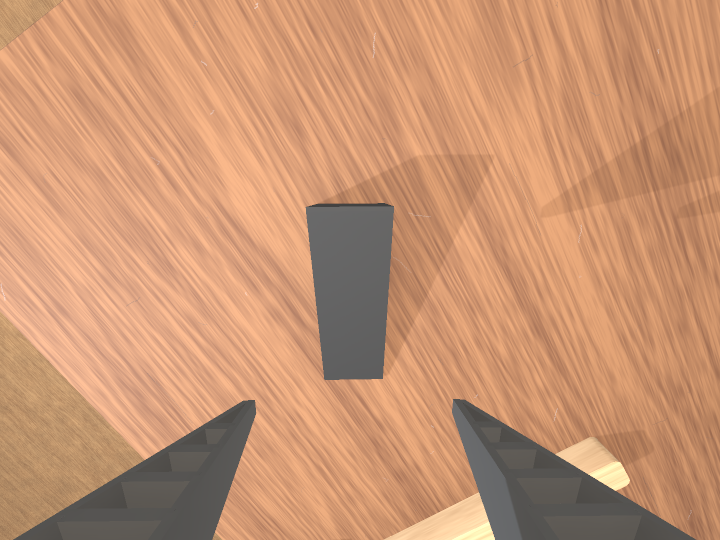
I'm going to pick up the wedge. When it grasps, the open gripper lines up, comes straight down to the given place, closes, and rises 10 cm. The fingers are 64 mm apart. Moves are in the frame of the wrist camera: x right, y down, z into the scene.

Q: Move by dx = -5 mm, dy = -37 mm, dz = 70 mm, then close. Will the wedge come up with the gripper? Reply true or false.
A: true

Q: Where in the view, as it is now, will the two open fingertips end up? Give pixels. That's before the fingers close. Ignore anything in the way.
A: [291, 283] and [405, 283]

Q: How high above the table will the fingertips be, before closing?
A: 19 mm

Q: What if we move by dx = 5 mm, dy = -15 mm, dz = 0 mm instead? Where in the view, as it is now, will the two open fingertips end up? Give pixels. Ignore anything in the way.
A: [270, 361] and [467, 360]

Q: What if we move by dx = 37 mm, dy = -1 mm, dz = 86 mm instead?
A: [365, 339] and [468, 339]

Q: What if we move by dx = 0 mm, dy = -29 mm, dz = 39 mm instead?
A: [286, 302] and [425, 302]

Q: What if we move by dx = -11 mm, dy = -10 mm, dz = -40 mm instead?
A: [120, 453] and [457, 450]
